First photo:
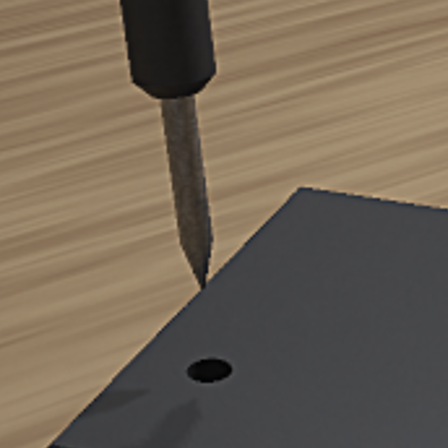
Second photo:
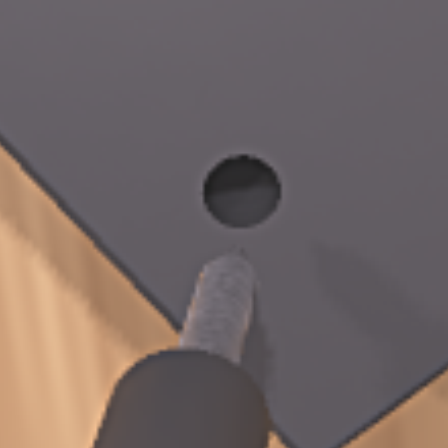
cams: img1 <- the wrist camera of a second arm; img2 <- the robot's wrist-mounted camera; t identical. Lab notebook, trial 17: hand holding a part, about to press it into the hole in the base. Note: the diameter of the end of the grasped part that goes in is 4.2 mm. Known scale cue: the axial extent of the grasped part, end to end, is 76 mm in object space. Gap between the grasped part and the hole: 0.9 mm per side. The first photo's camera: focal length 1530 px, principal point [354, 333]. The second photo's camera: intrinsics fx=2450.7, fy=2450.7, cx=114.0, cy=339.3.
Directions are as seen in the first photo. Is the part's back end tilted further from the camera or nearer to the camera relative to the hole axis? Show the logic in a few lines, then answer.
If it were straight, the part would be seen about 61° from end-on
It's seen about 70° from end-on
Its back end leans 70 - 61 = 9° further from the camera, so its tip points nearer to the camera
Answer: Further

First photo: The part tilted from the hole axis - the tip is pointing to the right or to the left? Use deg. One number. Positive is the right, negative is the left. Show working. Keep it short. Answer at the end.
Tip at [203, 288]
30 mm back along its center line: [171, 54]
If it were straight, that would be at [186, 63]
The difference has a component of 15.0 px to the left
At about 8.51 px/mm, that's 15.0 / 8.51 = 1.8 mm
Its back end leans asin(1.8 / 30) = 3° that way, so its tip points to the right
Answer: 3
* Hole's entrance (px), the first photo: [209, 370]
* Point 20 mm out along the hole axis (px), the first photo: [199, 232]
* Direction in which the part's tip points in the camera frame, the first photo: [0.09, 0.92, 0.38]
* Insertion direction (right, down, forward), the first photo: [0.01, 0.86, 0.51]
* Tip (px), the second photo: [238, 250]
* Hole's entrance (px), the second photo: [241, 192]
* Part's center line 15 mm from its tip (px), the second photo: [212, 338]
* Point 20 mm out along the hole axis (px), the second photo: [255, 300]
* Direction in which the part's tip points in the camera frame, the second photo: [0.16, -0.42, 0.89]
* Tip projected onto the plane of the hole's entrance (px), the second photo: [231, 189]
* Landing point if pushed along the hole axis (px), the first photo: [208, 367]
